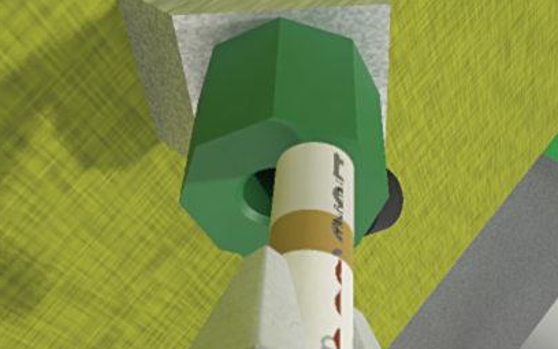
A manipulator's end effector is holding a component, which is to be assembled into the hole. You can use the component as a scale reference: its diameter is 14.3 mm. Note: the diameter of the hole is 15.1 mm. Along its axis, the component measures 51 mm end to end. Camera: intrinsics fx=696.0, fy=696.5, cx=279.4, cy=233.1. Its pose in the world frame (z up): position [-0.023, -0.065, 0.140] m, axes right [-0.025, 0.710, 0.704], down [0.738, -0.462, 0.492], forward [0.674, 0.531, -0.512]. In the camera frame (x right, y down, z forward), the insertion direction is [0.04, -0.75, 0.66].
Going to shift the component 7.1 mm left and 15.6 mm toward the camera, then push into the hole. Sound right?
No. That move goes the wrong way. Move the component 7.1 mm left and 15.6 mm away from the camera. Then slide it straight in.

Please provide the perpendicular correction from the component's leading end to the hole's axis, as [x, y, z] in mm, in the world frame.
[15.6, -3.4, -6.3]

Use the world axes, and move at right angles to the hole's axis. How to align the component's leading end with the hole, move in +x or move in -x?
+x

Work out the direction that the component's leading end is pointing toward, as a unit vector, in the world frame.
[-0.14, 0.74, -0.65]

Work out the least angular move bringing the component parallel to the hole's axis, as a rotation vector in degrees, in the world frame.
[-2, -1, -1]

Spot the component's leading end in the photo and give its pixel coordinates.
(314, 169)

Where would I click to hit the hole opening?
(277, 198)

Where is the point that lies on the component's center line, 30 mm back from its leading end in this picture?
(307, 304)

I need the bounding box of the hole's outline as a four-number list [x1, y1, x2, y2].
[241, 172, 313, 222]

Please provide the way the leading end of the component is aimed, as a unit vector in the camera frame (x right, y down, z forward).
[0.07, -0.77, 0.63]

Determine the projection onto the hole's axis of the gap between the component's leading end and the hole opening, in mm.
7.2 mm

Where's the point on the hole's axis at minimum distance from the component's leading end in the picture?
(276, 224)

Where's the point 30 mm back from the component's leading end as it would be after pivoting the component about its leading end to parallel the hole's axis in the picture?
(313, 301)

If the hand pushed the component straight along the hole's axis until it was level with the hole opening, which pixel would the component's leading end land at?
(315, 143)
